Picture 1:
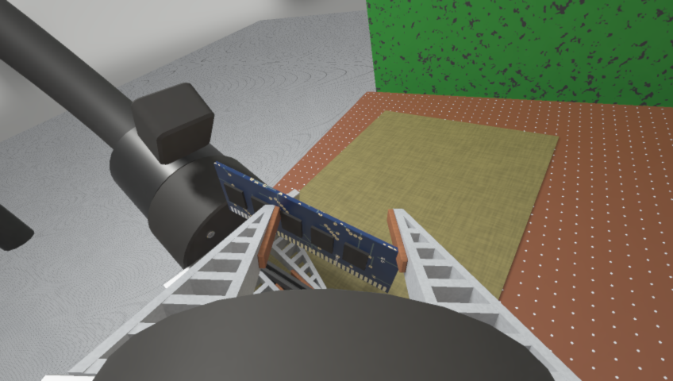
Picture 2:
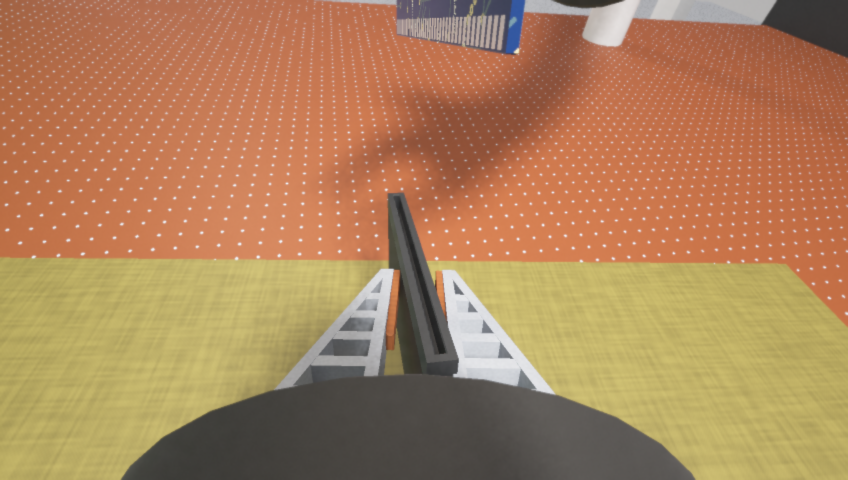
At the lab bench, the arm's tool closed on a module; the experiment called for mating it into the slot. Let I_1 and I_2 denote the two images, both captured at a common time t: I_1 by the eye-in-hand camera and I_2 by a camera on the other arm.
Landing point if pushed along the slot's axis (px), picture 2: [423, 259]

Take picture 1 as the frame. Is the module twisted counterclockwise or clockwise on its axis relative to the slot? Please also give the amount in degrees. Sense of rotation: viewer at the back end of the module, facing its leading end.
Counterclockwise, 2.8°

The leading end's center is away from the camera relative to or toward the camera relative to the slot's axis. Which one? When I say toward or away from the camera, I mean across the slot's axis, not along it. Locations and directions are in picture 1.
Away

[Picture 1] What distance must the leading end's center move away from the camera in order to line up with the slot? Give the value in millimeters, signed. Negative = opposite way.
-1.7
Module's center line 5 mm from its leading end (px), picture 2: [432, 12]
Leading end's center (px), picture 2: [431, 40]
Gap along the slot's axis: 53.7 mm
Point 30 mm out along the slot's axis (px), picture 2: [413, 146]

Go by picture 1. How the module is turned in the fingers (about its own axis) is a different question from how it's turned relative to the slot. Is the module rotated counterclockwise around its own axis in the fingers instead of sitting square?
No
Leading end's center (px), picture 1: [302, 246]
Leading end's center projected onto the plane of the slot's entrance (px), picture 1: [305, 295]
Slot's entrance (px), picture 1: [317, 298]
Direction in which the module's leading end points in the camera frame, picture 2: [-0.03, 0.87, 0.49]
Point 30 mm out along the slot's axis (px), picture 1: [317, 274]
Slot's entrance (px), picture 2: [411, 249]
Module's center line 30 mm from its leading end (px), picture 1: [300, 203]

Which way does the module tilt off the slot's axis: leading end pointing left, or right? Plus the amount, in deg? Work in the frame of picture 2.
0.0°
